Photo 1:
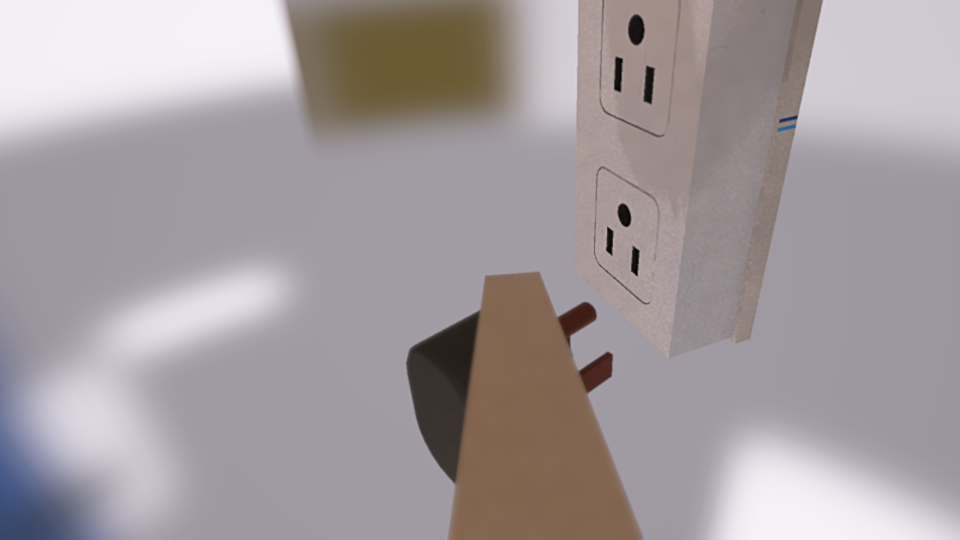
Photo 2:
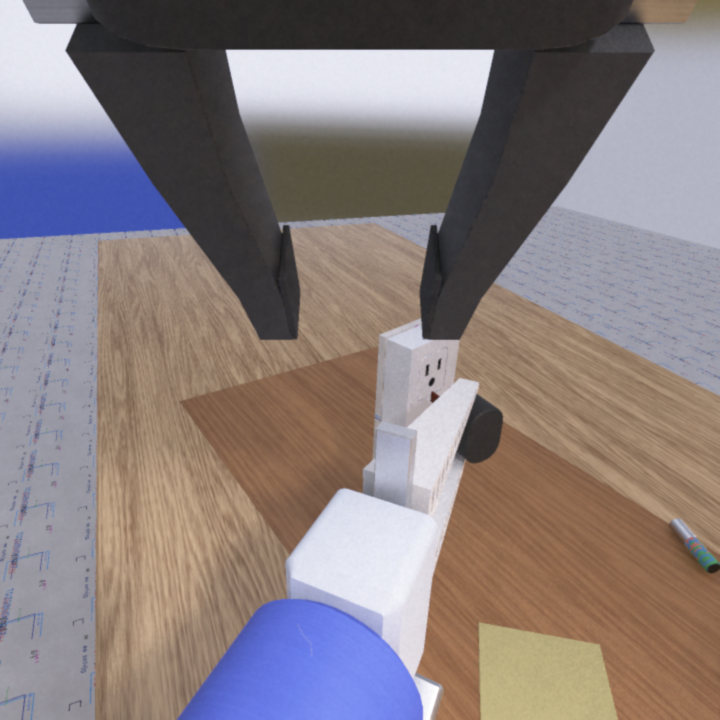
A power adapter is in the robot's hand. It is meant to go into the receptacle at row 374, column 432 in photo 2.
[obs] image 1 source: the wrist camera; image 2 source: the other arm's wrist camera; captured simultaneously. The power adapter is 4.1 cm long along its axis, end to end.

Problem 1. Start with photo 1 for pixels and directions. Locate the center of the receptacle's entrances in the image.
[623, 234]

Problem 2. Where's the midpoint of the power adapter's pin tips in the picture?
[589, 332]

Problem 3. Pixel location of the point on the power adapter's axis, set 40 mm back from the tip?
[444, 424]

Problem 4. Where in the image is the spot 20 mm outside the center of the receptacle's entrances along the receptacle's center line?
[557, 251]

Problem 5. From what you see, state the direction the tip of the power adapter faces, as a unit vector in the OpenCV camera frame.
[0.78, -0.38, 0.49]

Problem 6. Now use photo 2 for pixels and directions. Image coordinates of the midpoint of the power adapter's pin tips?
[439, 401]

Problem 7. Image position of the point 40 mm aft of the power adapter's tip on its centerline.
[484, 436]

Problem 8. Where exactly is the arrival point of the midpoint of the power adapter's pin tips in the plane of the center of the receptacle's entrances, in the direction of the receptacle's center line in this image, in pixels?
[403, 383]

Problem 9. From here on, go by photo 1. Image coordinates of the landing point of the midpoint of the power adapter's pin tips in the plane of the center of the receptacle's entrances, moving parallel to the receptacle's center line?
[691, 300]

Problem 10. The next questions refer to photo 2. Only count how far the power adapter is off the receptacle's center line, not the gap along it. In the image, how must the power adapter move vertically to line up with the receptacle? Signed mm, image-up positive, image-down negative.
+13.2 mm

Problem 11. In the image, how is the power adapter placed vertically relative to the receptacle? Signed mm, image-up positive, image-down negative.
-13.2 mm

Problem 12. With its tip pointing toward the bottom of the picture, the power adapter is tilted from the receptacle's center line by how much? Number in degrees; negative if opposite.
-8.9

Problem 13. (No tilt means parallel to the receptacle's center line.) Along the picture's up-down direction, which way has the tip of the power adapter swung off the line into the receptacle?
Upward

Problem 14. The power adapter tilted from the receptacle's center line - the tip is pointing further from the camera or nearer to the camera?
Further

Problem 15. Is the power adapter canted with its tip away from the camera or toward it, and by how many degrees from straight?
Tip away from the camera, 15.0°

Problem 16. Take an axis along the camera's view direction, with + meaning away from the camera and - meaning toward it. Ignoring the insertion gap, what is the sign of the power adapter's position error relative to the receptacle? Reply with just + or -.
-

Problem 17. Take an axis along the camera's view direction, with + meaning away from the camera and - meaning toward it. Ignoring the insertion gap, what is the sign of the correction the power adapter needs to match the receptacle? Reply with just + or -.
+

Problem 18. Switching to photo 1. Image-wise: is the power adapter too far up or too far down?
Too far down

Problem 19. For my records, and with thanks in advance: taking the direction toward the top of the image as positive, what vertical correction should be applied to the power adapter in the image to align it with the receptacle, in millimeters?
+20.8 mm
